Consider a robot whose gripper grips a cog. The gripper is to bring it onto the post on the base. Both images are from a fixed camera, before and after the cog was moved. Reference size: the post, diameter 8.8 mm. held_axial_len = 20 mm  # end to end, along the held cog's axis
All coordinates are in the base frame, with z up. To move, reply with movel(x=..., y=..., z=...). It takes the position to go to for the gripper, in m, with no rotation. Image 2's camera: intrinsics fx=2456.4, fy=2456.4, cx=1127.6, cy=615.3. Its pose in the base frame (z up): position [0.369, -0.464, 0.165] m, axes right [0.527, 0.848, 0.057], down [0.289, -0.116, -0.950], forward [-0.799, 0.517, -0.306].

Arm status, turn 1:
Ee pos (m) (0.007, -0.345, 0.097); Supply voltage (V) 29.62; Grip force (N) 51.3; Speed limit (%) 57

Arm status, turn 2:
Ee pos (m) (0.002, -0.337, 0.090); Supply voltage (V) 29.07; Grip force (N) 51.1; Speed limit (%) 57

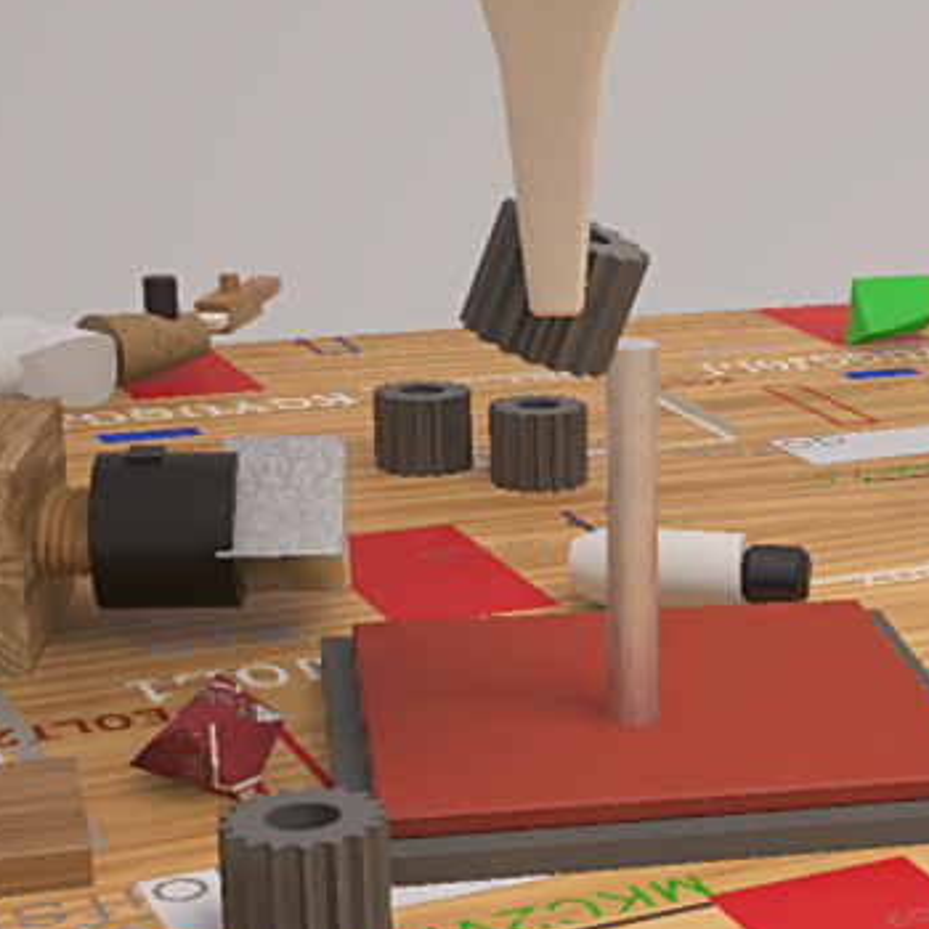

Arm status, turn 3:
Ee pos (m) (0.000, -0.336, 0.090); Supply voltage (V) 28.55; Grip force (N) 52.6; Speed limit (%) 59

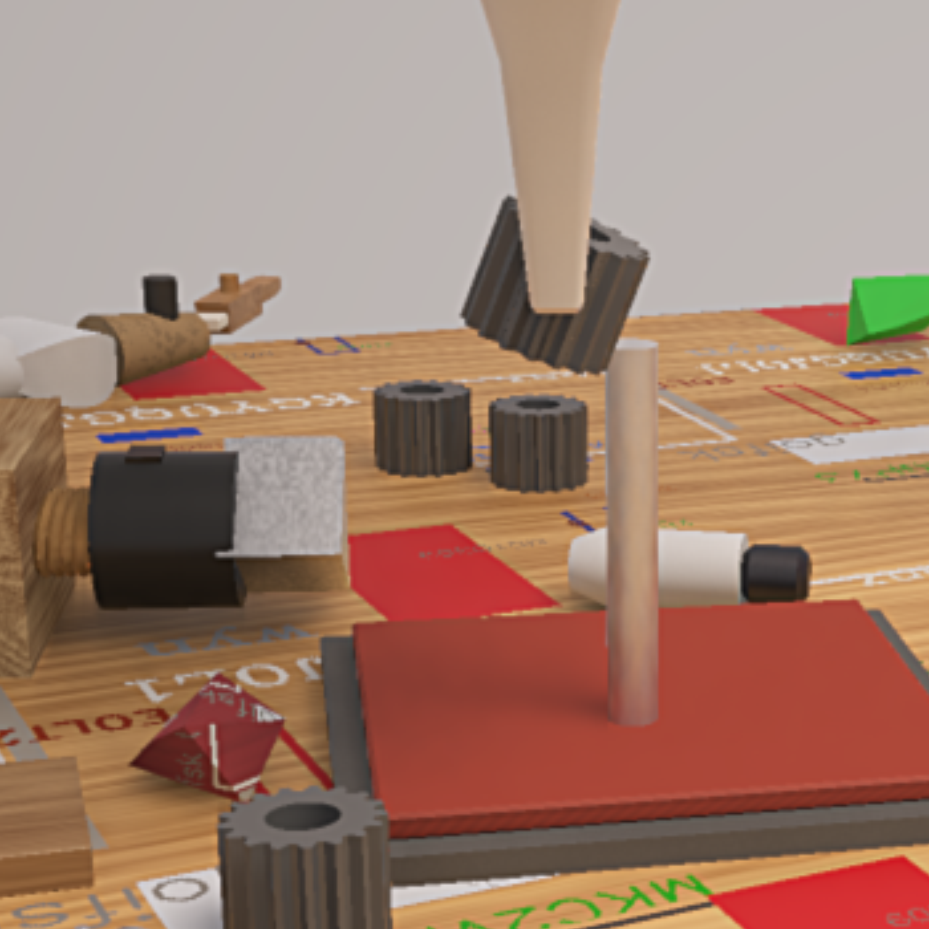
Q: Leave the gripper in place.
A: movel(x=0.000, y=-0.336, z=0.090)
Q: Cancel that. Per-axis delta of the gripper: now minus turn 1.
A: (-0.007, 0.009, -0.007)
